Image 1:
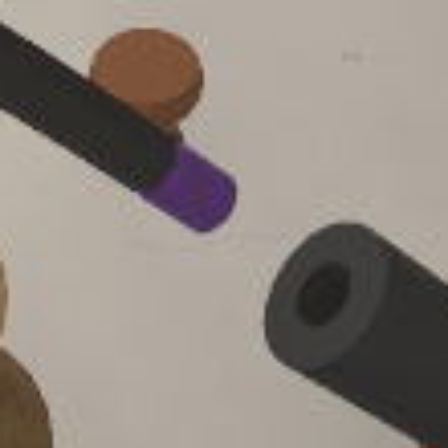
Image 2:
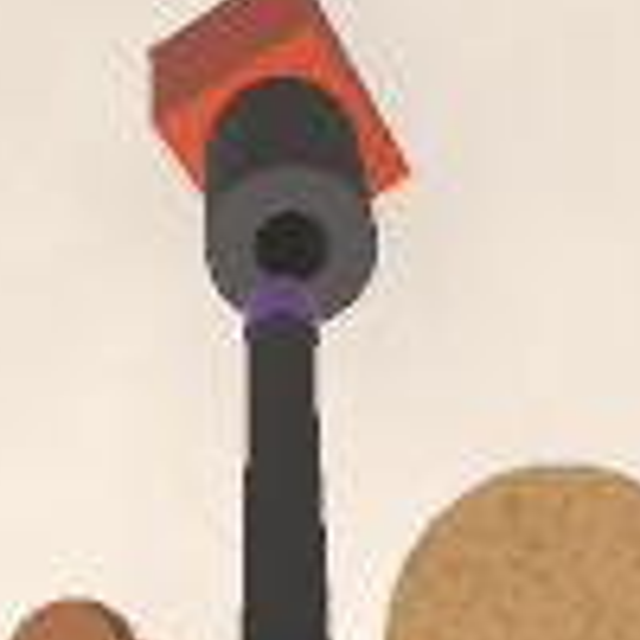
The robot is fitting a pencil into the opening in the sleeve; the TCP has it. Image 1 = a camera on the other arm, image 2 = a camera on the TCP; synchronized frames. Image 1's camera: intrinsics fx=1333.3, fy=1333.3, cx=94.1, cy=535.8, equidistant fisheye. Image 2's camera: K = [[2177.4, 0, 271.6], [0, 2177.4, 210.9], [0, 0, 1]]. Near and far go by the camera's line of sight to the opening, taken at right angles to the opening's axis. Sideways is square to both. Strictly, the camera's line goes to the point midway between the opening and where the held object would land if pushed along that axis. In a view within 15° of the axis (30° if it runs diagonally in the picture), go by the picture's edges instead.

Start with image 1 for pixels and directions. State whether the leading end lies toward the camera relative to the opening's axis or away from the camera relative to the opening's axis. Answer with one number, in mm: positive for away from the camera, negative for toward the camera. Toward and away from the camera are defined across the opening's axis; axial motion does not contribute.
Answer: -0.9
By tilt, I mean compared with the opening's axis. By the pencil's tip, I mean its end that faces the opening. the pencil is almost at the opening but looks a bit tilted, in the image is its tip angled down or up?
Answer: its tip is angled down.
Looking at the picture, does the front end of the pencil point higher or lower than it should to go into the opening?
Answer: lower
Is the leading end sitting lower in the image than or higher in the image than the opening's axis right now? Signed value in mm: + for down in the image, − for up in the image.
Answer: -2.3
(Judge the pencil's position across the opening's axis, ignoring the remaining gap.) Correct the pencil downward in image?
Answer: Yes
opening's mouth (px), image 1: (323, 294)
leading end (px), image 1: (217, 207)
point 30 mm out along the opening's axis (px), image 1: (166, 196)
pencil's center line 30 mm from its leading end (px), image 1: (40, 91)
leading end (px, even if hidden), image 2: (281, 306)
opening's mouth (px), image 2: (291, 247)
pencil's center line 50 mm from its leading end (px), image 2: (284, 486)
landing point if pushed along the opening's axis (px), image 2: (276, 238)
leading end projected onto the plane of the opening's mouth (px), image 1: (335, 282)
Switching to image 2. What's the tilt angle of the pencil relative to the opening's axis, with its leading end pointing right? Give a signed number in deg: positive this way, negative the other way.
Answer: 1.1
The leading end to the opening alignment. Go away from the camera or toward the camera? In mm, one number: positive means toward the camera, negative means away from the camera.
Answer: -1.5
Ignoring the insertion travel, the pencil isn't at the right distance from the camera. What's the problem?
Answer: It's too close to the camera.
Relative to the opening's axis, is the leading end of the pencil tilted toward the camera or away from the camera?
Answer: away
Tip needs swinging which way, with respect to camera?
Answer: Toward the camera.
